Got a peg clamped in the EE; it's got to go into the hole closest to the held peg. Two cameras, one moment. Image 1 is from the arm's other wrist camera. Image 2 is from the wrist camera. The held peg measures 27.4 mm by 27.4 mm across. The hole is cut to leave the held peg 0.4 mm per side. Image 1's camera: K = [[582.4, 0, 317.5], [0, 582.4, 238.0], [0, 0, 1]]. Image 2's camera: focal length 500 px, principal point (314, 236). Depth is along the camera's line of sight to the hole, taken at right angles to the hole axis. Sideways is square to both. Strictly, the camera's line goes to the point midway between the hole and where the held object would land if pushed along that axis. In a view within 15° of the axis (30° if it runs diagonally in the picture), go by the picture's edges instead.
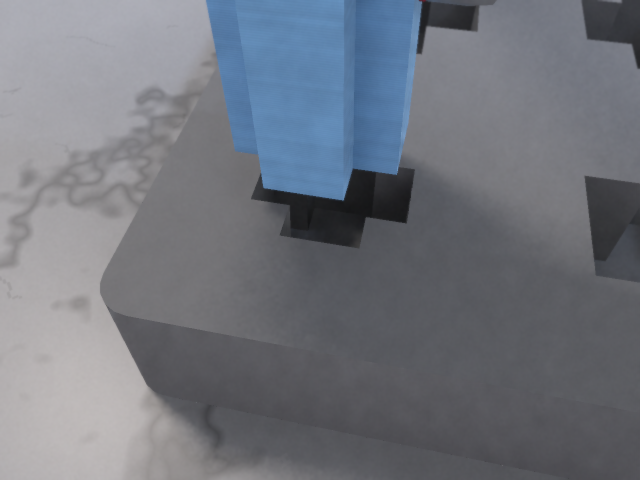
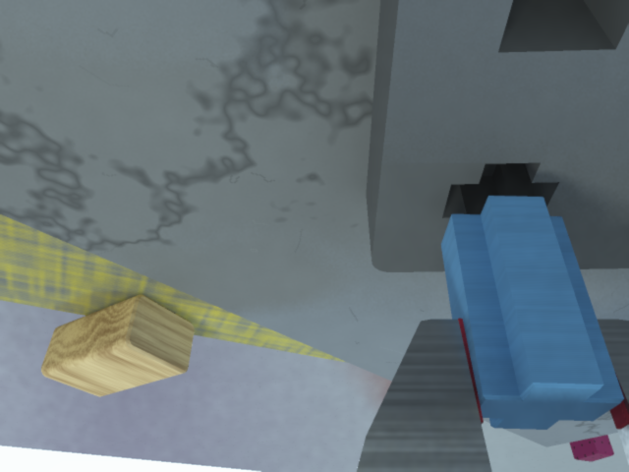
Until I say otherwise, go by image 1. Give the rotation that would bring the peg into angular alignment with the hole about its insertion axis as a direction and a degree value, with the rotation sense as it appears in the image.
anticlockwise 2 deg

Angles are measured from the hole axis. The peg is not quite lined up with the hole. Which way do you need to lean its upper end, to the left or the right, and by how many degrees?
To the right, 2°

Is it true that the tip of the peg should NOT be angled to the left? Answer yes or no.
no

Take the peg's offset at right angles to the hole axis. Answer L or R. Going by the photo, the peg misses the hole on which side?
L

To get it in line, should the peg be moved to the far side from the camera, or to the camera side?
To the camera side, 0.6 mm.

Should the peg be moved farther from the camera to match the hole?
No

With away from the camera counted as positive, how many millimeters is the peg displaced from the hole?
0.6 mm
